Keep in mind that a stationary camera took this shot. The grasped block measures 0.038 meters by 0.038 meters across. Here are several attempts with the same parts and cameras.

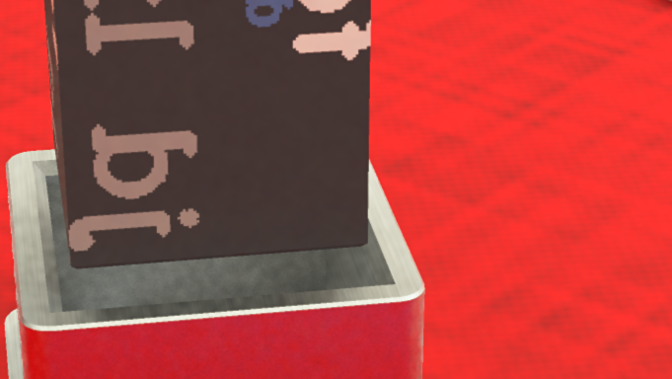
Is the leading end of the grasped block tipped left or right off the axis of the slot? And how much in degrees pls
0.0°
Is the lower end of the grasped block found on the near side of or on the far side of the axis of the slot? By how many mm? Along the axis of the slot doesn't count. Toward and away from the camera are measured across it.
0.0 mm
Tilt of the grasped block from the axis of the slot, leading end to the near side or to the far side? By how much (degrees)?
0.0°
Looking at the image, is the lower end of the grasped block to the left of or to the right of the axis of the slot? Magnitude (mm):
0.0 mm
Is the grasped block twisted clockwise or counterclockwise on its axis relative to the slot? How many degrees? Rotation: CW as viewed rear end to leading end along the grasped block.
0.0°
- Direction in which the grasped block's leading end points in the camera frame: [-0.02, 0.87, 0.49]
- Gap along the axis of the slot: 3.8 mm

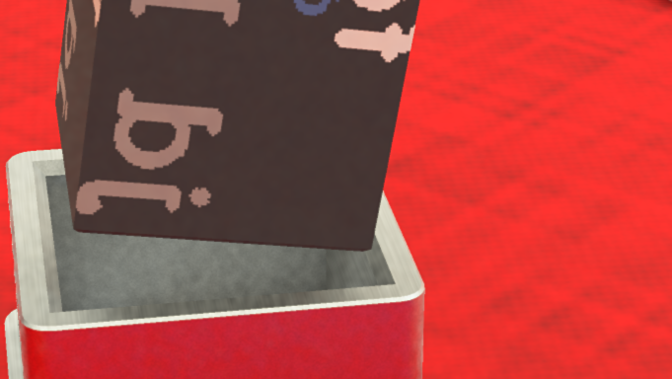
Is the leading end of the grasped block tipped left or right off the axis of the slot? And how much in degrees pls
Left, 9.3°
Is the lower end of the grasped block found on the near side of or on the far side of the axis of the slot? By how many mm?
Near side, 2.6 mm
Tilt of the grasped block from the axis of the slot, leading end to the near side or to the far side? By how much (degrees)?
Near side, 0.9°
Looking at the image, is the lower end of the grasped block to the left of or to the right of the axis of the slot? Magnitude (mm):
Right, 0.4 mm
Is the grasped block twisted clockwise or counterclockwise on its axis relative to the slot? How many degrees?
0.0°
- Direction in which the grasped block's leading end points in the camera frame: [-0.18, 0.87, 0.45]
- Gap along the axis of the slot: 7.4 mm

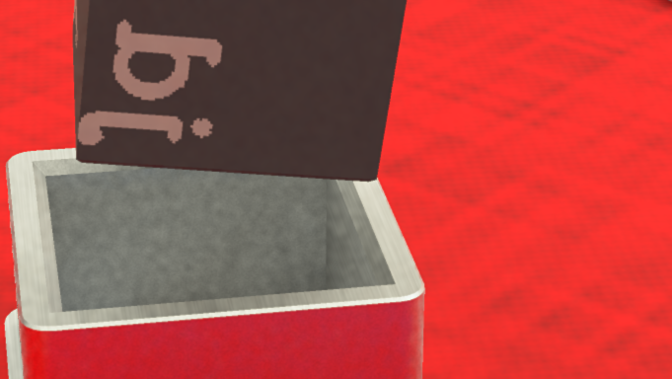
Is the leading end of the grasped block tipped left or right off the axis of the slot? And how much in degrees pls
Left, 7.5°
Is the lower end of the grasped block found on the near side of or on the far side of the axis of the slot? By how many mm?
Far side, 1.8 mm
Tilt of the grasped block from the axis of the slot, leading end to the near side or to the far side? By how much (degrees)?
Far side, 2.2°
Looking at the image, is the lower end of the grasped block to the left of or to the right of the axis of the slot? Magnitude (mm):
Right, 2.1 mm
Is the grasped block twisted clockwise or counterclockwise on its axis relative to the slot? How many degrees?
Clockwise, 3.0°
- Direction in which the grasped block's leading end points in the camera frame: [-0.15, 0.85, 0.50]
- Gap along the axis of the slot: 15.8 mm

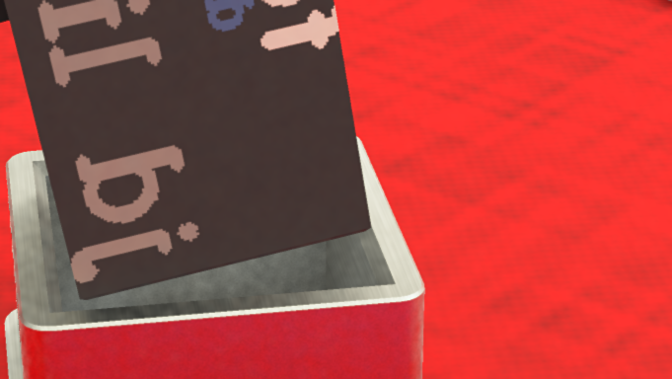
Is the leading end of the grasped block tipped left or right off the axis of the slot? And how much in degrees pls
Right, 9.1°
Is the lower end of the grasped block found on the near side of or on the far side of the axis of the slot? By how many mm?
Near side, 2.4 mm
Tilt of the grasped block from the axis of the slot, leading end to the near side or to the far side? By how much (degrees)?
Far side, 0.7°
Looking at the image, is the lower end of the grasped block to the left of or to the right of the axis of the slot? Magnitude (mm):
Left, 0.1 mm
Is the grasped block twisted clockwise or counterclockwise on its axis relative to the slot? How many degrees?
Counterclockwise, 2.7°
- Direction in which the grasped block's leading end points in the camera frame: [0.14, 0.85, 0.50]
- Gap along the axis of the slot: 3.7 mm

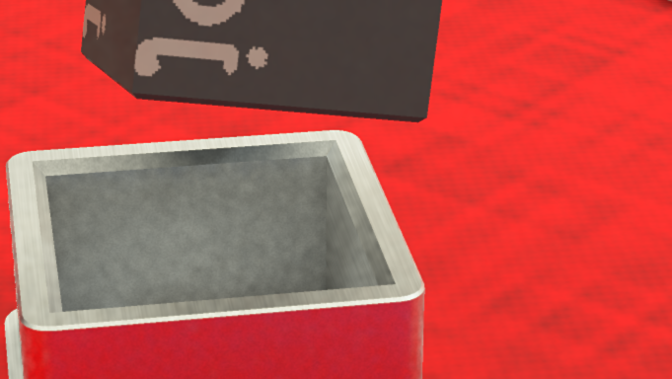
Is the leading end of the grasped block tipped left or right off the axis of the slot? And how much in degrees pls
Left, 7.6°
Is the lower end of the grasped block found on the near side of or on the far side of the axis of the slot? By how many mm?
Far side, 0.8 mm
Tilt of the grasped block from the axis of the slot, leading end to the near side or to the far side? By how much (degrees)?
Near side, 16.7°
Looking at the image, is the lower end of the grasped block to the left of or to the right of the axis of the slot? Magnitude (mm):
Right, 6.0 mm
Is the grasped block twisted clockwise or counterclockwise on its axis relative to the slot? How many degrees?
Counterclockwise, 5.1°
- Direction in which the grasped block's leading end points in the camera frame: [-0.13, 0.97, 0.20]
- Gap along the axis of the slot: 18.8 mm

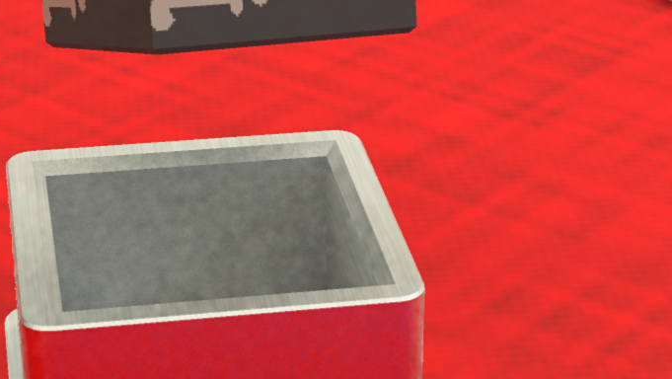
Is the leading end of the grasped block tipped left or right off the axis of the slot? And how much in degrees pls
Right, 2.5°
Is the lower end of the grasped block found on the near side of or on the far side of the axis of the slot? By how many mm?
Far side, 11.7 mm
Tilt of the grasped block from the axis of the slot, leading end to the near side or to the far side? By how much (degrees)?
Near side, 19.4°
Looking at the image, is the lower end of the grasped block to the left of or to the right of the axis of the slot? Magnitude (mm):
Right, 3.7 mm
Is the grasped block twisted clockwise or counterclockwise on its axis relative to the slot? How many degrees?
Counterclockwise, 18.7°
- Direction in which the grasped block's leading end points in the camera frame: [0.06, 0.98, 0.17]
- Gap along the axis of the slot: 21.3 mm

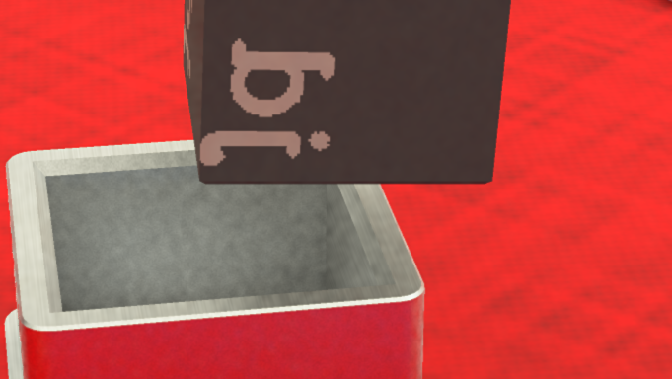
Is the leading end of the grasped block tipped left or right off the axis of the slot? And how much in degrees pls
Left, 3.0°
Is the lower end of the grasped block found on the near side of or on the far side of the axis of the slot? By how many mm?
Far side, 5.7 mm
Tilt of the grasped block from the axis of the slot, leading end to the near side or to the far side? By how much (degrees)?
Near side, 0.4°
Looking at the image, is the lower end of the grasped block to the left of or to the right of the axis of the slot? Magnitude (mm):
Right, 17.3 mm
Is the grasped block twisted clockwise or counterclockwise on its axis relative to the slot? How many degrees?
Clockwise, 3.2°
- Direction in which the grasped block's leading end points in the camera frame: [-0.07, 0.88, 0.48]
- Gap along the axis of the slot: 11.3 mm

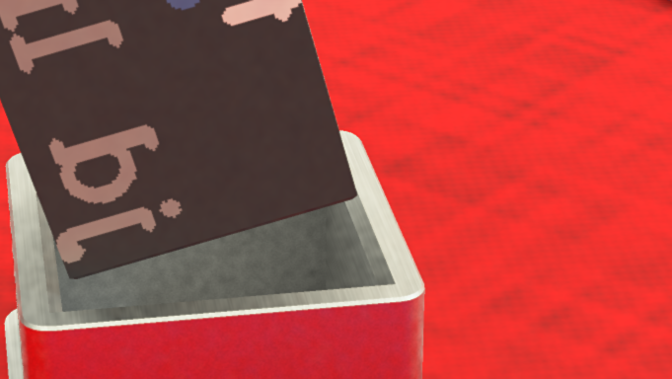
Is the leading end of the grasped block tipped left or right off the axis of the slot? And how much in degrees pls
Right, 15.0°
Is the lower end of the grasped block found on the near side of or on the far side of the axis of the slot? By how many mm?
Near side, 0.2 mm
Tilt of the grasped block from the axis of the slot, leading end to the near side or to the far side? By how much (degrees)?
Far side, 2.1°
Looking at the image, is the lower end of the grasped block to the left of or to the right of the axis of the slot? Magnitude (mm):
Right, 0.3 mm
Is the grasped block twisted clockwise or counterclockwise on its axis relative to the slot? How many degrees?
Clockwise, 3.1°
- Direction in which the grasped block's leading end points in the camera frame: [0.24, 0.82, 0.52]
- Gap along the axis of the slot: 7.0 mm
